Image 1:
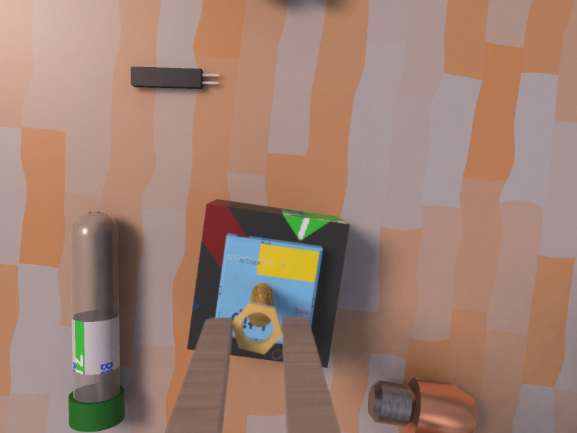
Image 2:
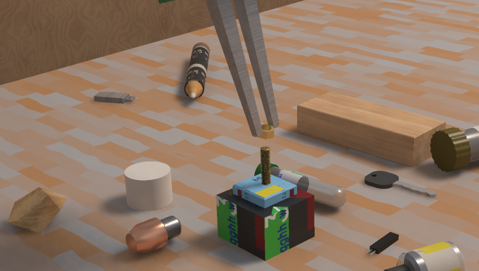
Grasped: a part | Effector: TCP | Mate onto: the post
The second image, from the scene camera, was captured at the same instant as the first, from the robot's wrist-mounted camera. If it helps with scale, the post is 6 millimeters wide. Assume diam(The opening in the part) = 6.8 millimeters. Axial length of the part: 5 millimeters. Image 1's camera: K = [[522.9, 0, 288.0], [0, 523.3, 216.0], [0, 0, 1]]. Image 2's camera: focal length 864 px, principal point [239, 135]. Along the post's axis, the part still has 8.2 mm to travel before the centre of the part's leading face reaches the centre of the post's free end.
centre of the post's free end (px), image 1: [260, 315]
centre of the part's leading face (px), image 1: [258, 325]
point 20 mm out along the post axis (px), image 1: [257, 342]
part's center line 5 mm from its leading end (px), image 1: [257, 328]
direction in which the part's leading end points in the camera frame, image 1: [-0.01, 0.07, 1.00]
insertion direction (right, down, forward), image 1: [-0.03, -0.08, 1.00]
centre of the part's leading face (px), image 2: [264, 135]
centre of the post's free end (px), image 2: [265, 148]
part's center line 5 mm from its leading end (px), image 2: [265, 128]
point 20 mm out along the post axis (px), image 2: [264, 117]
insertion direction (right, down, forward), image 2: [0.04, 0.93, 0.37]
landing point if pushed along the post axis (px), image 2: [265, 148]
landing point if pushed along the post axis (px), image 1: [259, 315]

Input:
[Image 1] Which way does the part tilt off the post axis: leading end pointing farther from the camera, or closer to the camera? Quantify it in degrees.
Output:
farther, 9°

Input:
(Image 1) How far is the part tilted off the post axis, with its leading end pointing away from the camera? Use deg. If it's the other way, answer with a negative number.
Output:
9
